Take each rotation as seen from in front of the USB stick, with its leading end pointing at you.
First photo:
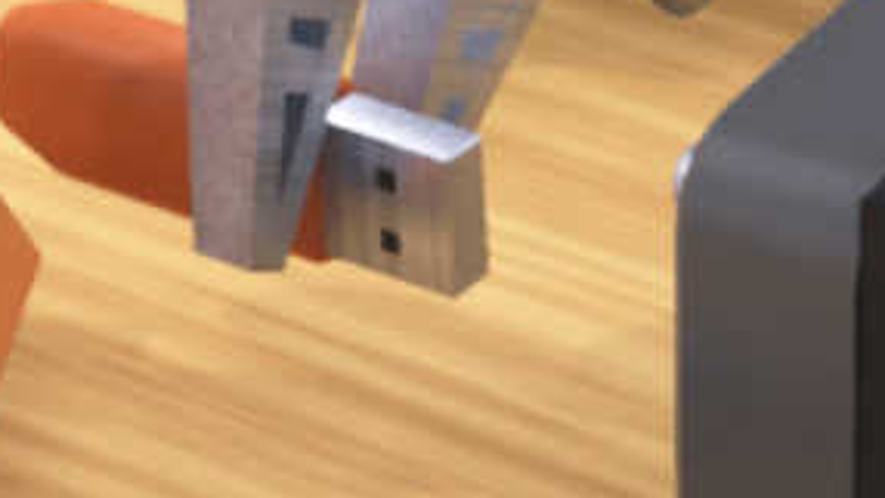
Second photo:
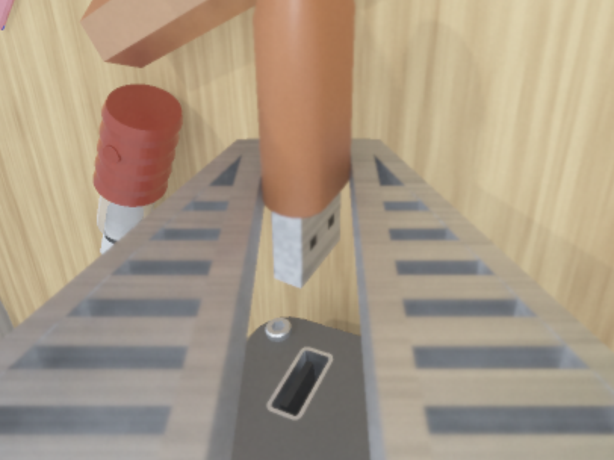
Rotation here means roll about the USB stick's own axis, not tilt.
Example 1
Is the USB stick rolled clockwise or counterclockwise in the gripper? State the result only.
counterclockwise
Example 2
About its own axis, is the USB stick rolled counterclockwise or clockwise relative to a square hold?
counterclockwise
